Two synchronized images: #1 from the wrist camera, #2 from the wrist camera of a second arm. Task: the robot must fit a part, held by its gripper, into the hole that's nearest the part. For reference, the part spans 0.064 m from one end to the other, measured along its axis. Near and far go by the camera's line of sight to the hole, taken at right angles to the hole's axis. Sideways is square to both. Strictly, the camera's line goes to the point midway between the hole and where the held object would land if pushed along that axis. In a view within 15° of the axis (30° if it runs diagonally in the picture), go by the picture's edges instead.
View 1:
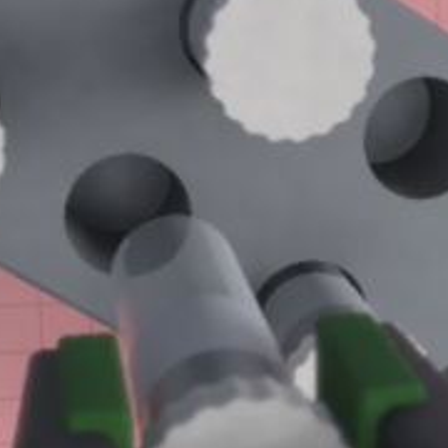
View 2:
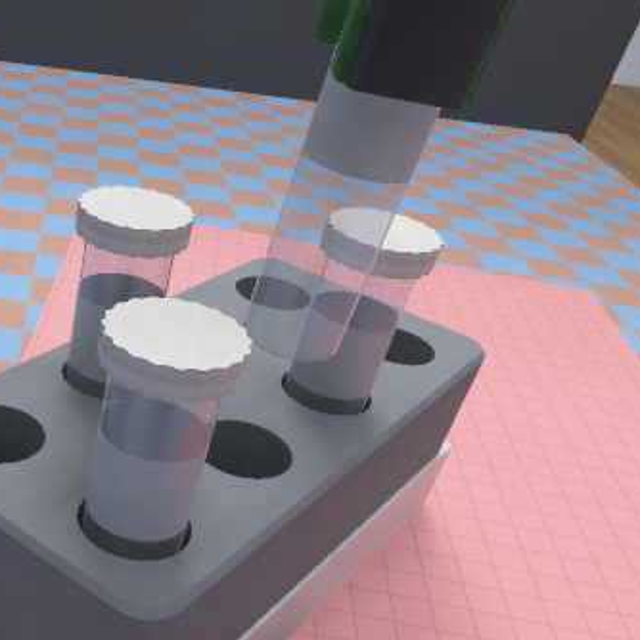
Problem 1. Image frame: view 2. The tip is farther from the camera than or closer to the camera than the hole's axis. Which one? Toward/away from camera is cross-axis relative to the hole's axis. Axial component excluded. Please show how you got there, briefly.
View 2: tip at (287, 339), hole at (242, 448)
View 1: tip at (173, 272), hole at (127, 216)
Let g be the gap along the axis, d the offset away from view 2's camera, and s the offset to the right in view 2
s ≈ 2.1 mm
In view 2 it looks 20.8 mm out along the axis: 0.84 g + 0.54 d = 20.8
In view 1 it looks 3.5 mm across the axis (right is positive): 0.9 d - 0.43 s = 3.5
Solving: g = 21.6 mm, d = 4.9 mm
=> farther
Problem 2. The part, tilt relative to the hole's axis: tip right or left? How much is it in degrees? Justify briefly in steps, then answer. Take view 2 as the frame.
Tip at (287, 339)
30 mm back along its center line: (352, 171)
If it were straight, that would be at (342, 169)
The difference has a component of 10.5 px right
At about 6.5 px/mm, that's 10.5 / 6.5 = 1.6 mm
Its tail end leans asin(1.6 / 30) = 3° that way, so its tip points left
=> 3 degrees left
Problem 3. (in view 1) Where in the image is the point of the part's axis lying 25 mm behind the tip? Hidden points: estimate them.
(195, 342)
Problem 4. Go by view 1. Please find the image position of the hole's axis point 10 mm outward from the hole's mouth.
(133, 232)
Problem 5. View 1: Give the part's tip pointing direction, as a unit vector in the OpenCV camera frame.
[0.01, -0.28, 0.96]
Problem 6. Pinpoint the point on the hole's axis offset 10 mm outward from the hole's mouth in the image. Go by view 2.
(255, 404)
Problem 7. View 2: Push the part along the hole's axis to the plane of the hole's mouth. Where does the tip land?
(256, 438)
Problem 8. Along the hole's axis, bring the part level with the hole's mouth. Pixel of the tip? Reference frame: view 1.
(157, 233)
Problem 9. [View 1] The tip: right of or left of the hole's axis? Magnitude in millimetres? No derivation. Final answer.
3.4 mm right
